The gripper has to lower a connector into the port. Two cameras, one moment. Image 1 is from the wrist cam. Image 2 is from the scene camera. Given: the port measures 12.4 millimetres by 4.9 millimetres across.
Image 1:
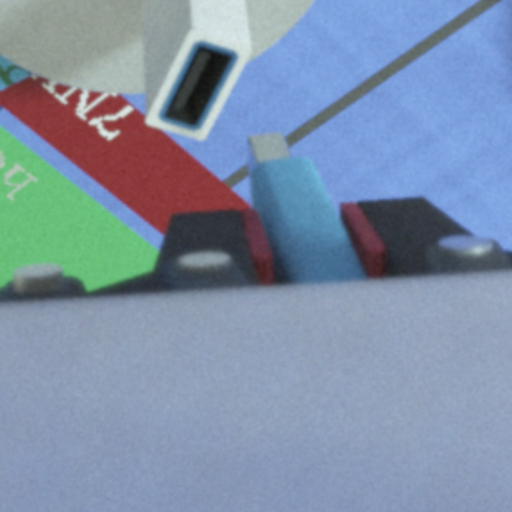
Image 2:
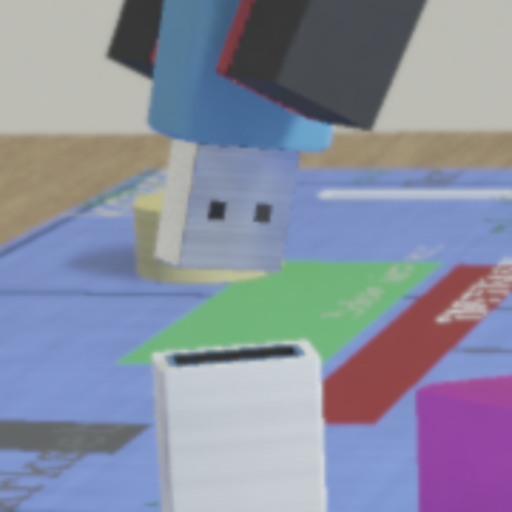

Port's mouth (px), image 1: [197, 86]
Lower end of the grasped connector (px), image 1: [266, 175]
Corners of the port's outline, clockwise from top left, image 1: [198, 44], [233, 55], [196, 127], [162, 117]
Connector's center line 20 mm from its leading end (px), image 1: [297, 257]
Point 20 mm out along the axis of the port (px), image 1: [206, 185]
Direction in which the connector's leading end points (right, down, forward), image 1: [-0.09, -0.45, 0.89]
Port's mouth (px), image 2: [234, 355]
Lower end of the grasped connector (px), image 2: [217, 266]
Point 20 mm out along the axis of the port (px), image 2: [224, 155]
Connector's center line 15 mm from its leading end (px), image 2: [242, 108]
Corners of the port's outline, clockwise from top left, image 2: [171, 355], [291, 345], [299, 355], [176, 366]
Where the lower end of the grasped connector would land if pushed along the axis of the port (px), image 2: [223, 379]
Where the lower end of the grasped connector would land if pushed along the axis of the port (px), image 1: [258, 121]
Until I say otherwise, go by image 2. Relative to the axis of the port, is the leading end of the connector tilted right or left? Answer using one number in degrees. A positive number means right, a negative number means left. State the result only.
-12.2
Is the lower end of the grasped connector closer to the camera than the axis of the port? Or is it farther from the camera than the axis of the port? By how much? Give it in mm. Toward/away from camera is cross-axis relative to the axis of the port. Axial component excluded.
Closer, 10.0 mm
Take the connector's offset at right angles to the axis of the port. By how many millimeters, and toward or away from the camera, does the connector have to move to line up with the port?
10.0 mm away from the camera.
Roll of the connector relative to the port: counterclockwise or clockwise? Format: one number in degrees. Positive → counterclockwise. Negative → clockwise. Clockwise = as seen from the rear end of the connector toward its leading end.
25.6
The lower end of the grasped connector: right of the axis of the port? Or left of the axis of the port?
Left
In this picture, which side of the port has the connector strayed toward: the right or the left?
It has strayed toward the left.
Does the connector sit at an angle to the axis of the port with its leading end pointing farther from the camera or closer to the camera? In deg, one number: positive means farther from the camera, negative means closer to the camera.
-1.4
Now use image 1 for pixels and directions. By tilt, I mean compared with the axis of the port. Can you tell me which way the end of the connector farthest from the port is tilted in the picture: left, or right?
Right
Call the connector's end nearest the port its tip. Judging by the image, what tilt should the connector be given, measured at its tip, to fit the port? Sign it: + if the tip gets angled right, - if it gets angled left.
6.0°
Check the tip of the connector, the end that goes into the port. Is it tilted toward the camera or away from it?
Away from it
